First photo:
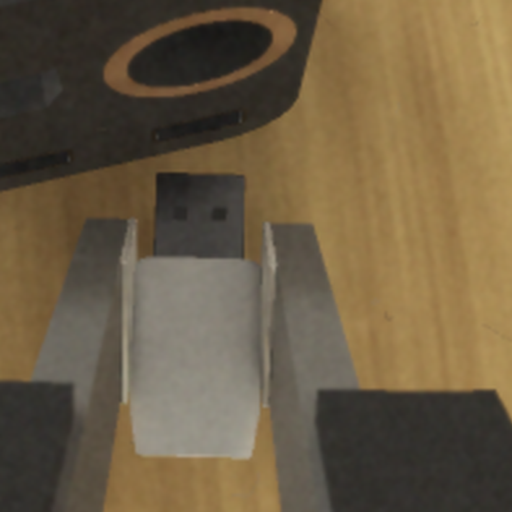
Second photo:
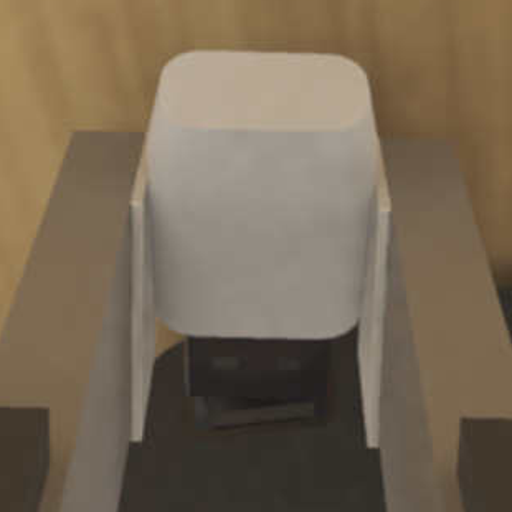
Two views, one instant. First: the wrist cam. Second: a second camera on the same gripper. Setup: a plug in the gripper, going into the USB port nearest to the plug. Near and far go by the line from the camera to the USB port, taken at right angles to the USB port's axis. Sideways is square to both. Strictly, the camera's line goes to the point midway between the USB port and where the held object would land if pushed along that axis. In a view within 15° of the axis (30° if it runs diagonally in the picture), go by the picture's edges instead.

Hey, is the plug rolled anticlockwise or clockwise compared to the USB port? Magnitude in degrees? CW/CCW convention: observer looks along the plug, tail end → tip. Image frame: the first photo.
0°
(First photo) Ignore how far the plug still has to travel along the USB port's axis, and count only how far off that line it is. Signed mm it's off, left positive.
2 mm
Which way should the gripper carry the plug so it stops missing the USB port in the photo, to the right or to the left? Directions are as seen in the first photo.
It should carry it to the right.
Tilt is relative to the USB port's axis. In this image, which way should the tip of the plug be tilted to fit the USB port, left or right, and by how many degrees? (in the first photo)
Left, 15 degrees
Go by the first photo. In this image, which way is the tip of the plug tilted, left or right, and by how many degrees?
Right, 15 degrees
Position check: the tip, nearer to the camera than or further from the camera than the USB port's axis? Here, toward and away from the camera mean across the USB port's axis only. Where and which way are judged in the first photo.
Nearer
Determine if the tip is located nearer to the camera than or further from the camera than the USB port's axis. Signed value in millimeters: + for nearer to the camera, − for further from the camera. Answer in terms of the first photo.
3
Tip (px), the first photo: (200, 177)
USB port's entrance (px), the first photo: (199, 125)
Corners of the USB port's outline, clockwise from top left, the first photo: (155, 129), (242, 110), (241, 122), (156, 141)
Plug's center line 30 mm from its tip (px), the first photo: (195, 398)
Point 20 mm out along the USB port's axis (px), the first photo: (233, 261)
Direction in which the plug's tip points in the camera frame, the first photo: [0.02, -0.96, 0.26]
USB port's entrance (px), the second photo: (260, 401)
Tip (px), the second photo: (256, 377)
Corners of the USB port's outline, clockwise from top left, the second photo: (195, 385), (326, 370), (326, 417), (193, 433)
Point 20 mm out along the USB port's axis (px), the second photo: (201, 279)
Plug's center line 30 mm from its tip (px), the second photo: (262, 157)
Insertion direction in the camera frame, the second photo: [0.23, 0.64, 0.73]
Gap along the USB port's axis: 8 mm
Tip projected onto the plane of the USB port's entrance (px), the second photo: (278, 424)
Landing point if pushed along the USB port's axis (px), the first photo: (186, 122)
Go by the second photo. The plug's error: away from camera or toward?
Toward the camera.
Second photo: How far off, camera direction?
3 mm too close to the camera.
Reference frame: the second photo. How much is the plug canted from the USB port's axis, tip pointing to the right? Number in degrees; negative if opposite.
-14
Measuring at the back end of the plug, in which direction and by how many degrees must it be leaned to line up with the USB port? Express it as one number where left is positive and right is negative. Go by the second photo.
+14°
